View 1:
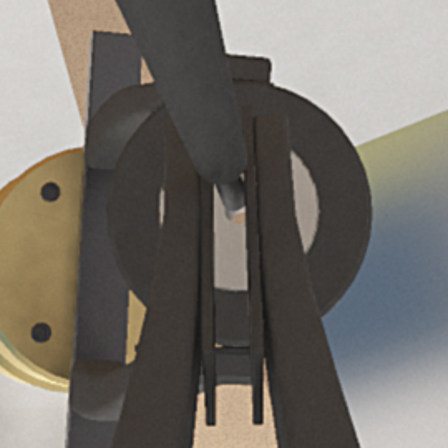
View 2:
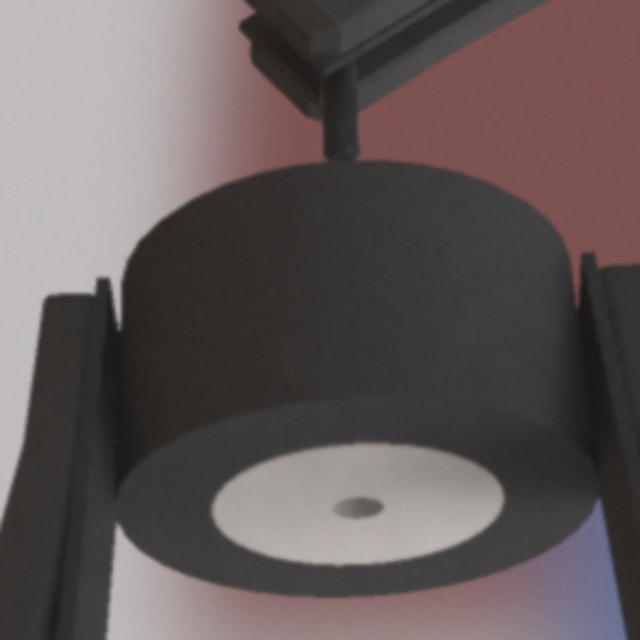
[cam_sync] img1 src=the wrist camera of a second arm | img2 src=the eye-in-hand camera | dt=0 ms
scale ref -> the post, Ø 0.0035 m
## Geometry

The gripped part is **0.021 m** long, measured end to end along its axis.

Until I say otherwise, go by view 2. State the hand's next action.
It's lined up and straight, so slide it straight on.
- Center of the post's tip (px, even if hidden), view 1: (234, 199)
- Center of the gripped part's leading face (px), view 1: (238, 209)
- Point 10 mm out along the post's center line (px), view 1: (237, 208)
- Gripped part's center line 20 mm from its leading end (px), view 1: (243, 224)
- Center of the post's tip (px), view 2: (342, 159)
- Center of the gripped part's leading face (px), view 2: (346, 281)
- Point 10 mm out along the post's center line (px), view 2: (347, 251)
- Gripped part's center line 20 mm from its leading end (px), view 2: (357, 491)
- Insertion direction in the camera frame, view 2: [-0.05, -0.83, 0.56]
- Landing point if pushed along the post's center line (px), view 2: (340, 159)
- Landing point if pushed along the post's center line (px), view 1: (234, 197)
